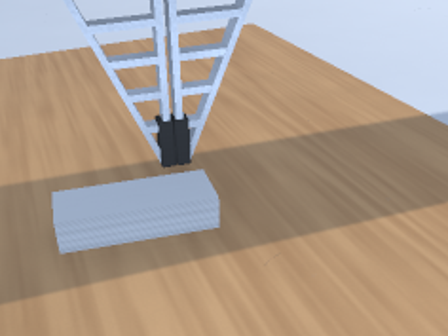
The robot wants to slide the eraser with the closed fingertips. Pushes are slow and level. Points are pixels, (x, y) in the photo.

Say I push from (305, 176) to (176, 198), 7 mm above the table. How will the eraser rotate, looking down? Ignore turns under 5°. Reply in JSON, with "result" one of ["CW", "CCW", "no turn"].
{"result": "no turn"}
